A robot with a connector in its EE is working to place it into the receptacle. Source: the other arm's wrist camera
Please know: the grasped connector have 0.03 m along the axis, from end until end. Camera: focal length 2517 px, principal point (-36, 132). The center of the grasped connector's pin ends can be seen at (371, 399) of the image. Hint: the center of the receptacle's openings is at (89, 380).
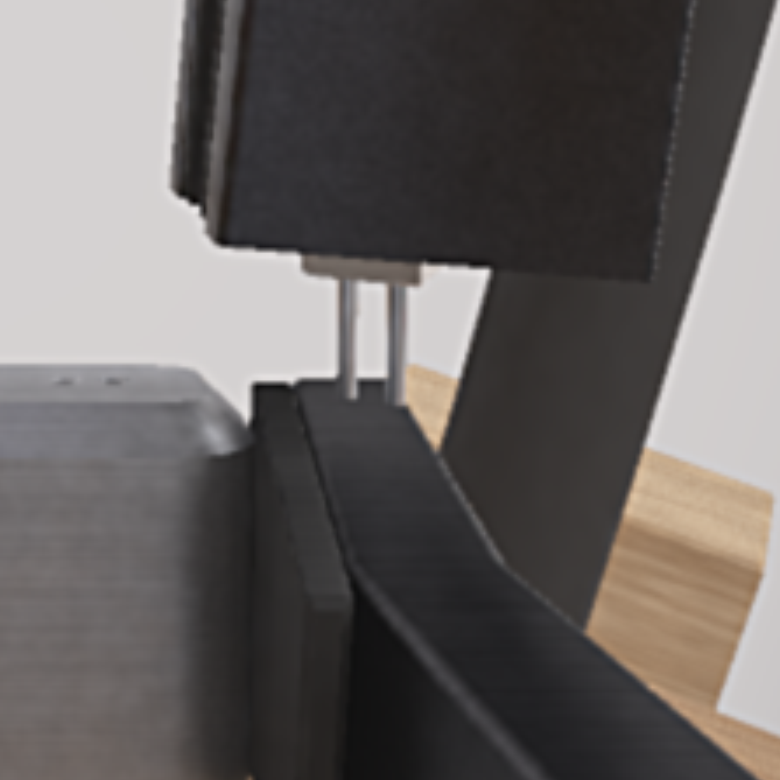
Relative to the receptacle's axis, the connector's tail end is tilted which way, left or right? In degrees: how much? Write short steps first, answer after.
Tip at (371, 399)
10 mm back along its center line: (373, 202)
If it were straight, that would be at (374, 199)
The difference has a component of 1.8 px left
At about 20.67 px/mm, that's 1.8 / 20.67 = 0.1 mm
Its tail end leans asin(0.1 / 10) = 1° that way, so its tip points right
=> Left, 1°
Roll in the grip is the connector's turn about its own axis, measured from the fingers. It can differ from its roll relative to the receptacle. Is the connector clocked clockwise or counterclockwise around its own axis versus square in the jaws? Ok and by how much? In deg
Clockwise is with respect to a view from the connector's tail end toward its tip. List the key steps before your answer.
Across its tip, its midline runs from (337, 395) to (405, 403)
Square in the fingers, that would run from (335, 400) to (406, 398)
So it's rolled about 29° clockwise
=> Clockwise, 29°
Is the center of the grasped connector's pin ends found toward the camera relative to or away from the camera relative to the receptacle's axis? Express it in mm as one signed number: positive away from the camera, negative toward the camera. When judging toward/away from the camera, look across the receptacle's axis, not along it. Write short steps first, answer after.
Tip at (371, 399), receptacle at (89, 380)
Gap along the axis ≈ 0.6 mm
Pushed straight in, it lands at (370, 411)
Its miss has a component of 25.1 px toward the camera
Scale that way ≈ 3.93 px/mm
Offset = 25.1 / 3.93 = 6.4 mm
=> -6.4
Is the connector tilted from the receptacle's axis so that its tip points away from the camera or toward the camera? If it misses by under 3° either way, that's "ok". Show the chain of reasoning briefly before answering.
Tip at (371, 399)
10 mm back along its center line: (373, 202)
If it were straight, that would be at (374, 199)
The difference has a component of 2.9 px toward the camera
At about 2.79 px/mm, that's 2.9 / 2.79 = 1.0 mm
Its tail end leans asin(1.0 / 10) = 6° that way, so its tip points away from the camera
=> Away
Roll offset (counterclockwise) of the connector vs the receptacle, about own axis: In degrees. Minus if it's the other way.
-28
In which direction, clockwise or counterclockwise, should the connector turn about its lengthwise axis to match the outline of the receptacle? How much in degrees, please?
Counterclockwise, 28°
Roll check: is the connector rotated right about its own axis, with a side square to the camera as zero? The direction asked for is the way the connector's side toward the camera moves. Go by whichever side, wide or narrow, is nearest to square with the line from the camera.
No
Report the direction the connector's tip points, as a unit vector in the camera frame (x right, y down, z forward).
[0.02, 0.98, 0.20]
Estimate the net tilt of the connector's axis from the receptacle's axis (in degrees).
6°
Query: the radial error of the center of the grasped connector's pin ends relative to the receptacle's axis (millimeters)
15.7 mm
